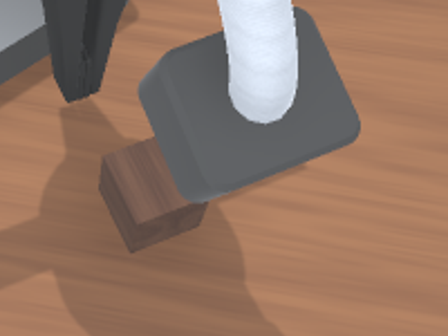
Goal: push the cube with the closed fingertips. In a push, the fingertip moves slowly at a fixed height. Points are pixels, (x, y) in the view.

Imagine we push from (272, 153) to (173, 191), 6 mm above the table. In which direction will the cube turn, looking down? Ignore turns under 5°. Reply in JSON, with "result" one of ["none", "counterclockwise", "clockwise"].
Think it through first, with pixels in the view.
In the view, it goes mostly left.
The center of mass is at (152, 192). Projected to the push's height, it's at (149, 201).
The push's line passes through the center of mass.
Pushing left, through the center of mass, slides it with almost no turn.
Answer: {"result": "none"}
